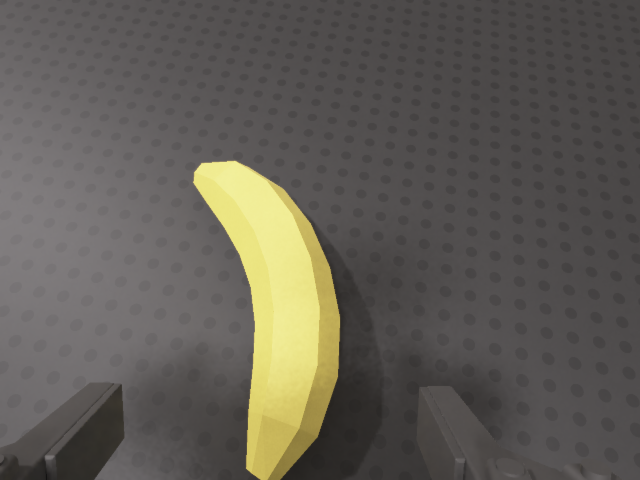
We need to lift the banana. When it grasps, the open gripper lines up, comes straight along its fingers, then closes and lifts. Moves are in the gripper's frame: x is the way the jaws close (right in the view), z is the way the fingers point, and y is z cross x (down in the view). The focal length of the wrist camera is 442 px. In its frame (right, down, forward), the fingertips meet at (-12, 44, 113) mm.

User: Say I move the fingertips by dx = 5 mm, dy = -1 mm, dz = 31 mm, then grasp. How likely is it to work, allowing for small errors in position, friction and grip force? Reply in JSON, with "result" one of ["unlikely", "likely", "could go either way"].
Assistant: {"result": "unlikely"}
